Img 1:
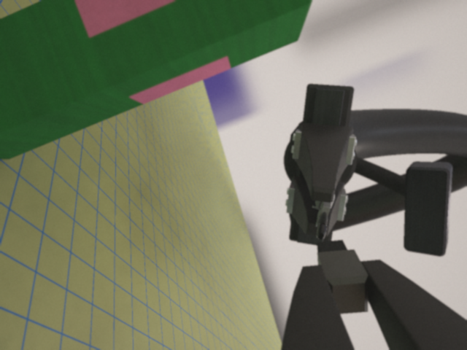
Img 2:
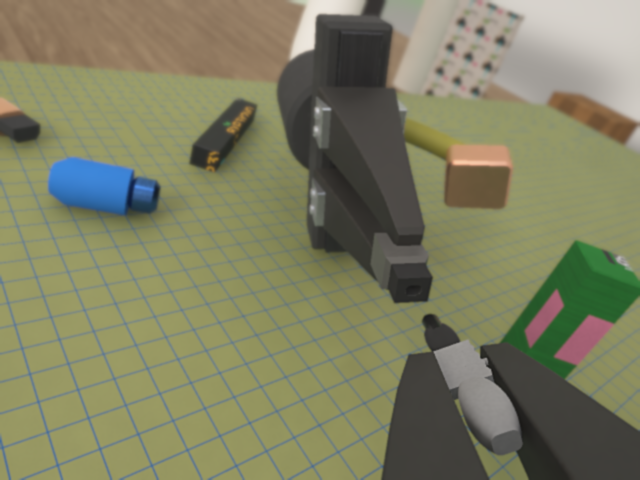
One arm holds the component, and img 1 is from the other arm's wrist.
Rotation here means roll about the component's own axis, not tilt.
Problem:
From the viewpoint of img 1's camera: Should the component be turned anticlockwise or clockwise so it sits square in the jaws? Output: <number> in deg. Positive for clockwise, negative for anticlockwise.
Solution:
-11
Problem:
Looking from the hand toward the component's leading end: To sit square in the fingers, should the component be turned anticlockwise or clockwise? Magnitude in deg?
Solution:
11° clockwise
